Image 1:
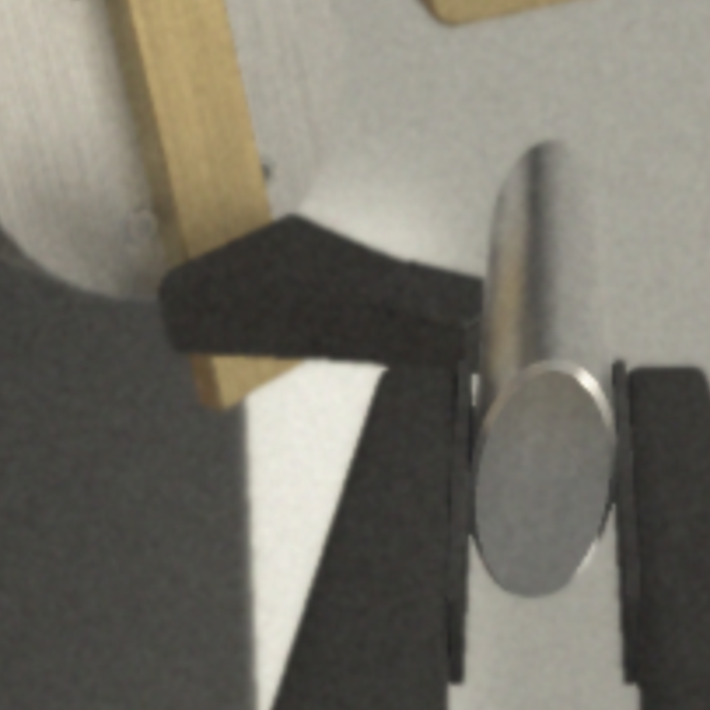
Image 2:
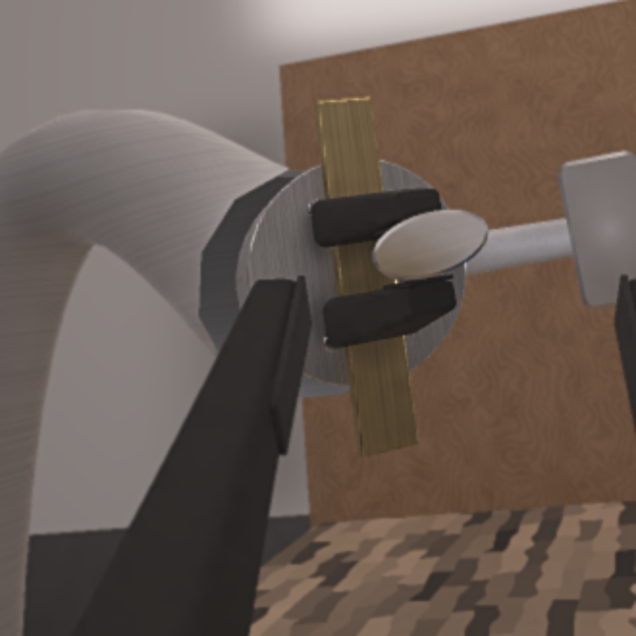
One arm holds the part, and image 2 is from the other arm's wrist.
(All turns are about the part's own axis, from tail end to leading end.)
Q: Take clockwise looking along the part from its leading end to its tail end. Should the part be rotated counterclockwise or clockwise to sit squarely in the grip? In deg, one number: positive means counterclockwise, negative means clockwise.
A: -7
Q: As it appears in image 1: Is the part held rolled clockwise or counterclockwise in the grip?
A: Clockwise
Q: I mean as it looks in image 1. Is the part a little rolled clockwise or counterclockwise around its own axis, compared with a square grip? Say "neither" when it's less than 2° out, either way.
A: Clockwise
